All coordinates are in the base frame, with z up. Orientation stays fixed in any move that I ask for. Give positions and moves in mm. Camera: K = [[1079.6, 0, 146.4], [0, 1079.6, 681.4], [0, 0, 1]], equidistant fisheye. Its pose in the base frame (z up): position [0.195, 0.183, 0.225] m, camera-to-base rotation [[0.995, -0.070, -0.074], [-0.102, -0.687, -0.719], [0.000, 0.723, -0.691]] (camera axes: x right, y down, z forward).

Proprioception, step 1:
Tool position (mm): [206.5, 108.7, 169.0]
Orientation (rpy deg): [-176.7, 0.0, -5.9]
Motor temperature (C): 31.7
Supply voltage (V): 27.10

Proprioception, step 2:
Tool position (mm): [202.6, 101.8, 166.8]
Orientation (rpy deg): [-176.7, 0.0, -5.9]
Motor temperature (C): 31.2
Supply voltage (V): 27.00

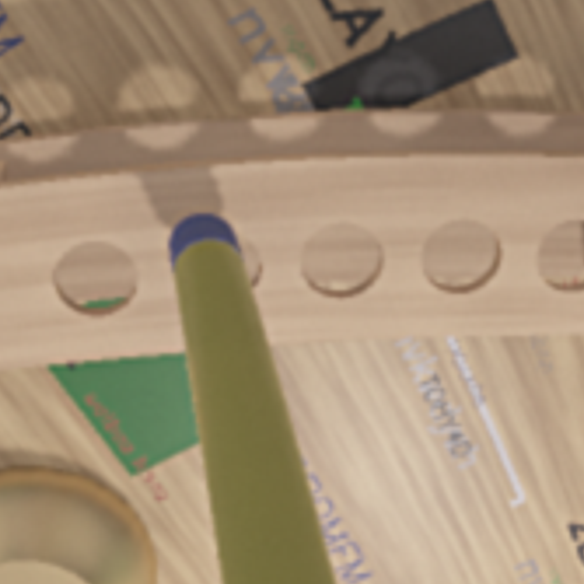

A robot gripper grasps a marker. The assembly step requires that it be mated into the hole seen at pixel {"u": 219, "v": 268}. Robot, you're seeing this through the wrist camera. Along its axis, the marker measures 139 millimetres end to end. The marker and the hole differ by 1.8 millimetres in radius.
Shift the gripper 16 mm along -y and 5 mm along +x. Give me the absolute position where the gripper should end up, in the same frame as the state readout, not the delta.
[207.6, 85.8, 166.8]
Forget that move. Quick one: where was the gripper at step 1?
[206.5, 108.7, 169.0]
